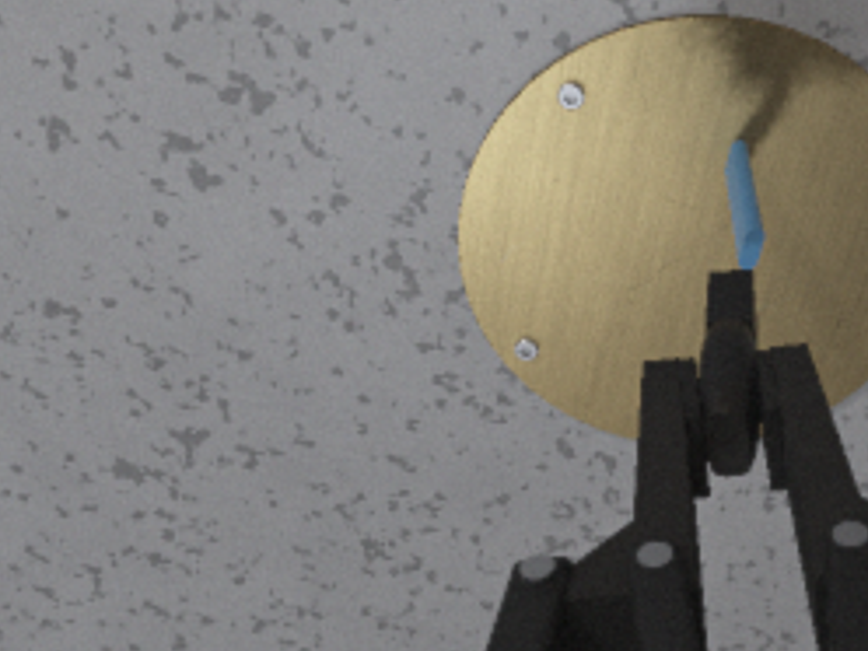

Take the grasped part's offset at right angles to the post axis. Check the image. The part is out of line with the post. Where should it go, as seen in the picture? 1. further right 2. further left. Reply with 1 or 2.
1
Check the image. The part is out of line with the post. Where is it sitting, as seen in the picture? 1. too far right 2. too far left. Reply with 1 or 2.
2
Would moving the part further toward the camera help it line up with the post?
No
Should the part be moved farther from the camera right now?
Yes
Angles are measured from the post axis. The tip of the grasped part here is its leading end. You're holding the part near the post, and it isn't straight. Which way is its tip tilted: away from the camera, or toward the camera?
toward
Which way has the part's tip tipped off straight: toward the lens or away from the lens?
Toward the lens, by 6°.
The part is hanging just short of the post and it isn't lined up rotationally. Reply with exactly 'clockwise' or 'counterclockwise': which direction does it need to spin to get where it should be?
clockwise
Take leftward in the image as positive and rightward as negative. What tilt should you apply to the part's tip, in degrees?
6°
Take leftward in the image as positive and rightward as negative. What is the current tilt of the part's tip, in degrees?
-6°
